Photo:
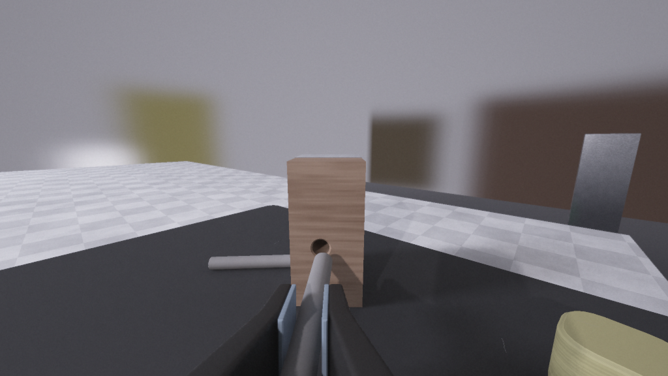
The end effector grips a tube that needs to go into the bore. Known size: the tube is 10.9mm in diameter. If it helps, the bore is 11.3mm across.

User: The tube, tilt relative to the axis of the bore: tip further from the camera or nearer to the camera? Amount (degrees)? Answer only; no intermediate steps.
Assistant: 0°

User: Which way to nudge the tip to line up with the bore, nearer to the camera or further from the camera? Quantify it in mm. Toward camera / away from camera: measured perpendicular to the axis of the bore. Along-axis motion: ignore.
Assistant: 0 mm

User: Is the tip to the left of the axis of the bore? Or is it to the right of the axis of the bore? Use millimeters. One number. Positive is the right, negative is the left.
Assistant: 3

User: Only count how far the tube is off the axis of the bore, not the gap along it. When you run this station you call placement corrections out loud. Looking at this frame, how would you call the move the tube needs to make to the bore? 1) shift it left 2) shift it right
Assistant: 1

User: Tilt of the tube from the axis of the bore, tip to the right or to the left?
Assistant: Right

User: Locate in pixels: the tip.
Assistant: (323, 261)

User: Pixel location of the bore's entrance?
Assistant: (320, 248)

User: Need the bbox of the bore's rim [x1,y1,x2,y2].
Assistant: [312, 240, 329, 256]

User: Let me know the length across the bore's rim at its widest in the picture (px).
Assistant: 17 px

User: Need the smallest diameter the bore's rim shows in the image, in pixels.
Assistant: 16 px

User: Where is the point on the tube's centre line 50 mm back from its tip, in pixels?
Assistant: (309, 325)

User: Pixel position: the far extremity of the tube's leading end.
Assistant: (321, 269)

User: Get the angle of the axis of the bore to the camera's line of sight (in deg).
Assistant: 26°

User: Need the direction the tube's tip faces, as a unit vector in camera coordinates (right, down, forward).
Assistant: [0.07, -0.19, 0.98]

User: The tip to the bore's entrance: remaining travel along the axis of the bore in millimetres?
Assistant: 15 mm

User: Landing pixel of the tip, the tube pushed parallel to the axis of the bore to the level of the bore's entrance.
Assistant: (324, 249)
